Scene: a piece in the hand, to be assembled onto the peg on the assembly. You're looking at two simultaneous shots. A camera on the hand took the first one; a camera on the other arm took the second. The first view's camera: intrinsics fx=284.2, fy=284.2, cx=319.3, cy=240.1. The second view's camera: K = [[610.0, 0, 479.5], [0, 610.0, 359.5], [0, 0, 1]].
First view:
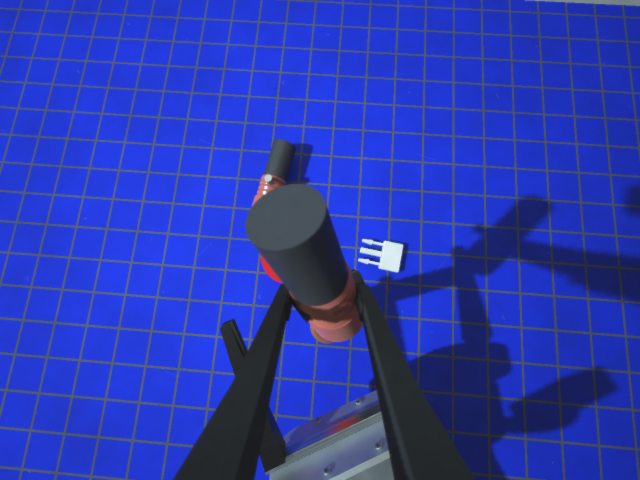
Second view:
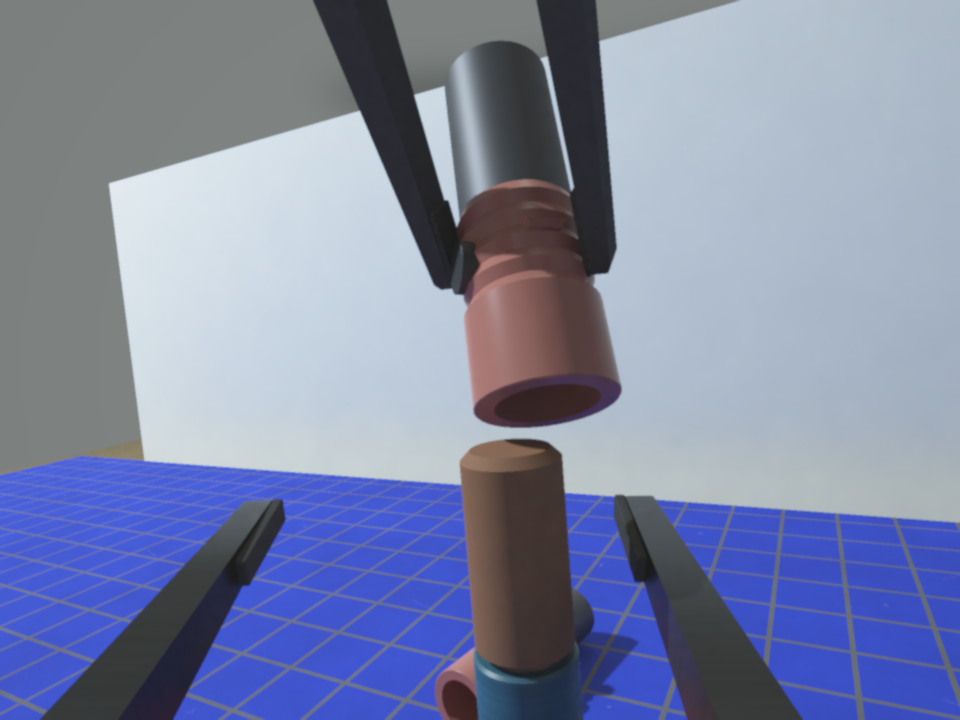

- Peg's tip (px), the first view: [327, 326]
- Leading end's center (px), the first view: [338, 314]
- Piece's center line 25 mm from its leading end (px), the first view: [328, 296]
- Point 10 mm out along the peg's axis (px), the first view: [327, 328]
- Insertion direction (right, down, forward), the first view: [0.02, 0.17, 0.99]
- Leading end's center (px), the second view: [547, 404]
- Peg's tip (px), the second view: [509, 447]
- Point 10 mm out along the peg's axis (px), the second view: [505, 396]
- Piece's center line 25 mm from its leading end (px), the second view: [529, 295]
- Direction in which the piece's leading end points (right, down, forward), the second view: [0.11, 0.91, -0.40]
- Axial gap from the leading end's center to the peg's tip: 0.007 m
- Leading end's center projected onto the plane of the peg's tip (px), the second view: [549, 439]
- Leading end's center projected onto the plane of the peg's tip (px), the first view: [337, 313]

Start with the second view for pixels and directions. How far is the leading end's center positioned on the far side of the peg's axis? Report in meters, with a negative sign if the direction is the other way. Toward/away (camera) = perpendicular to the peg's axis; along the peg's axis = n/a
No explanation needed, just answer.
0.005

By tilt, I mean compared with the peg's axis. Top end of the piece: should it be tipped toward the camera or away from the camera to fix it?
toward

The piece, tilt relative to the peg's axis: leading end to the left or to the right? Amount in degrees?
4 degrees right
